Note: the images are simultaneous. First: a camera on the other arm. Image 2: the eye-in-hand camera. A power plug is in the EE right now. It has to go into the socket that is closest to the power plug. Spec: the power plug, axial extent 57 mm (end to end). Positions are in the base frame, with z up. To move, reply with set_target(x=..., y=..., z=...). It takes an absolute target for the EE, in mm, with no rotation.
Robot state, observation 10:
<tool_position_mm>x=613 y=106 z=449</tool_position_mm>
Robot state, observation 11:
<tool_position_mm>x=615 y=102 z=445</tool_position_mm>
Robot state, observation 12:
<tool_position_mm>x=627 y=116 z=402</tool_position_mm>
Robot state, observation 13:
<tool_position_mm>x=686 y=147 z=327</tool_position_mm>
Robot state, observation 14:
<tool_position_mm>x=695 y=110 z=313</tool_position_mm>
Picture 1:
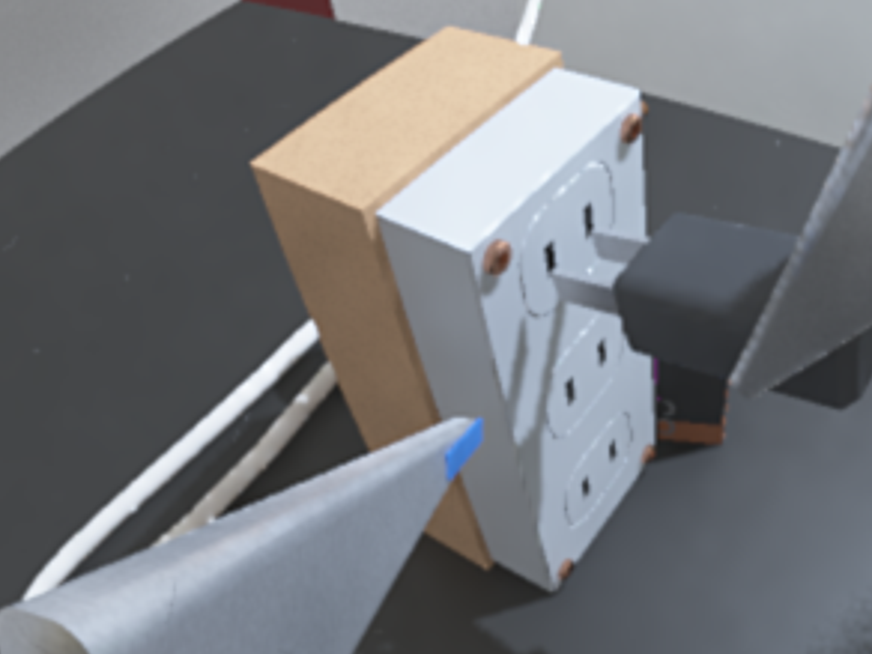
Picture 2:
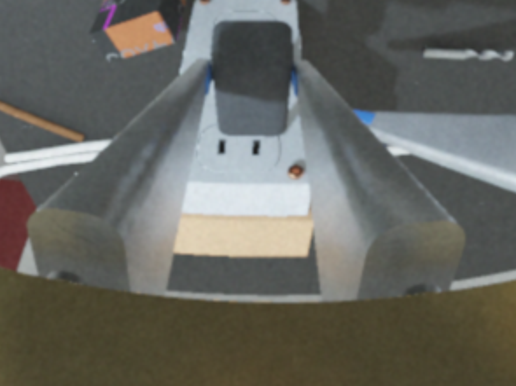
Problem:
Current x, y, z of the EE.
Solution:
x=695 y=110 z=313

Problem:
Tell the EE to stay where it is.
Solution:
set_target(x=695, y=110, z=313)

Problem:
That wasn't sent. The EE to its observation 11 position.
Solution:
set_target(x=615, y=102, z=445)
